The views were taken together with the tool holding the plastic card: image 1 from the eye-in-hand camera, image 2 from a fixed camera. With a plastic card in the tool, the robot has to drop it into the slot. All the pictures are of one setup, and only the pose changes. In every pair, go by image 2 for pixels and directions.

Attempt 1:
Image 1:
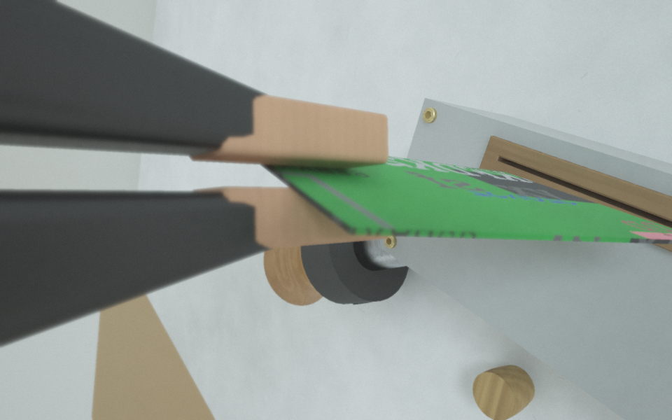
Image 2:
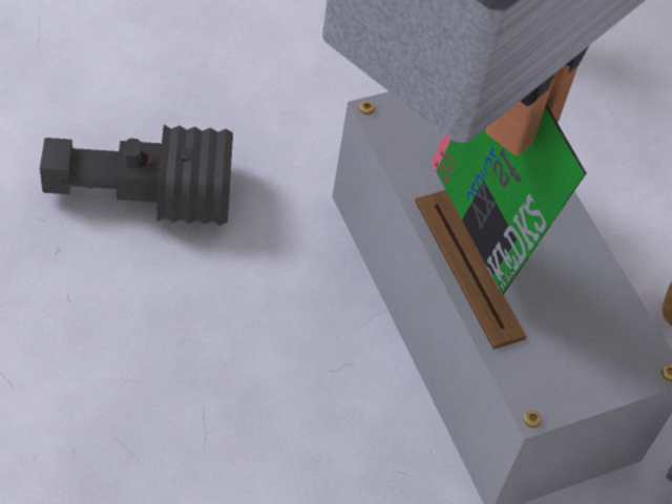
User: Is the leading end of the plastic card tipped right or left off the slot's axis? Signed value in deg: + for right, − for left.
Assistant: -6
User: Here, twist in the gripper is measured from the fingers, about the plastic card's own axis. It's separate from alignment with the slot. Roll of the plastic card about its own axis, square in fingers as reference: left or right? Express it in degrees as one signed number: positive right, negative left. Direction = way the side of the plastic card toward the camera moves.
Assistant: -19
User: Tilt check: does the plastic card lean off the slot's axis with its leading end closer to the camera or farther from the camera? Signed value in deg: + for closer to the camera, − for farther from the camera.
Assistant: -8
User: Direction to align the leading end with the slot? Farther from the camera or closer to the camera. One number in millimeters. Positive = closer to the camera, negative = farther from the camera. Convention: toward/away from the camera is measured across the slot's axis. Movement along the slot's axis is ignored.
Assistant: 6.4
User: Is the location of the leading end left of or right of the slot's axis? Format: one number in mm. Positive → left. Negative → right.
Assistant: 4.7
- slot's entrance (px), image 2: [469, 264]
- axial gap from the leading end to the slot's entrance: 11.8 mm

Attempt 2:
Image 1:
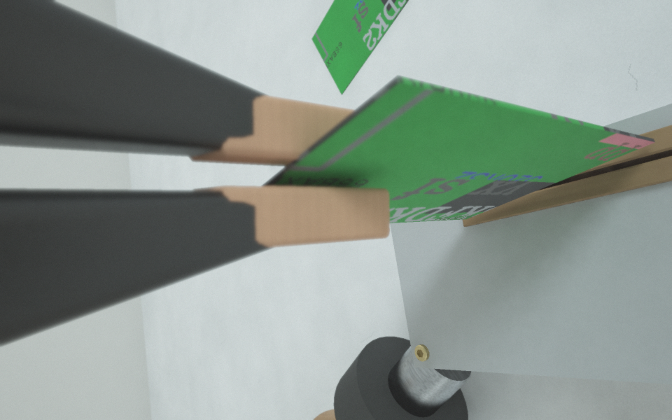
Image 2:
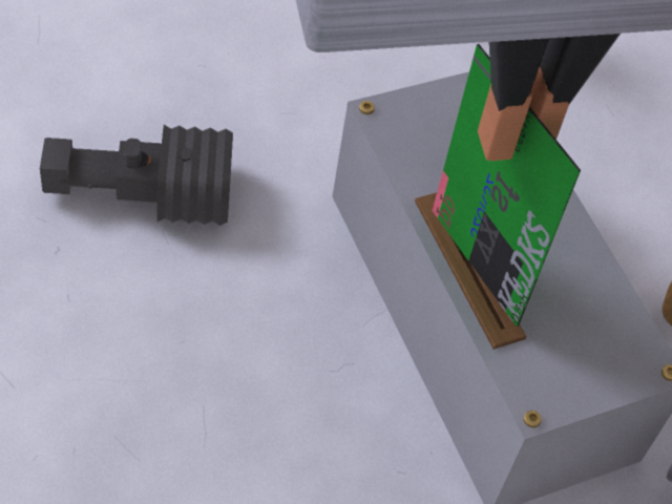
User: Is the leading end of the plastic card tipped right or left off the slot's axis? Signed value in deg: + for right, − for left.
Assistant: 0
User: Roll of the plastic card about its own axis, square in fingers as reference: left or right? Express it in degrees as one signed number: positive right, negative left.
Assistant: 20
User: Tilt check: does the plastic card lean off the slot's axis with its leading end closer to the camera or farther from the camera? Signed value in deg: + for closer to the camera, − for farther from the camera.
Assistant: 0
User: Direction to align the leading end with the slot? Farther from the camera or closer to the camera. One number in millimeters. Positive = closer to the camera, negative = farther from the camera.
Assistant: -1.8
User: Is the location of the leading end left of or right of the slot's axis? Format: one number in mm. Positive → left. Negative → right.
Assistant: -1.9
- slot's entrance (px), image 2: [469, 264]
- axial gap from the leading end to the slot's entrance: 2.0 mm
